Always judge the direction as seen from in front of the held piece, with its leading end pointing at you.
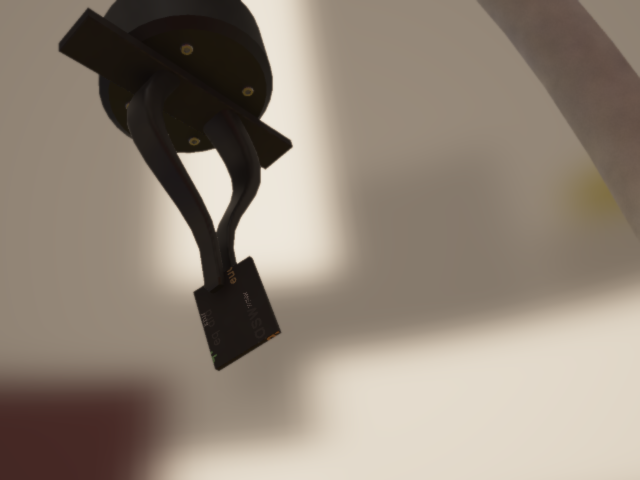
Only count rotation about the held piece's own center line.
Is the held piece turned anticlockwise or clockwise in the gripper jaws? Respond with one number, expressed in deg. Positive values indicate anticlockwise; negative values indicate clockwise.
-15
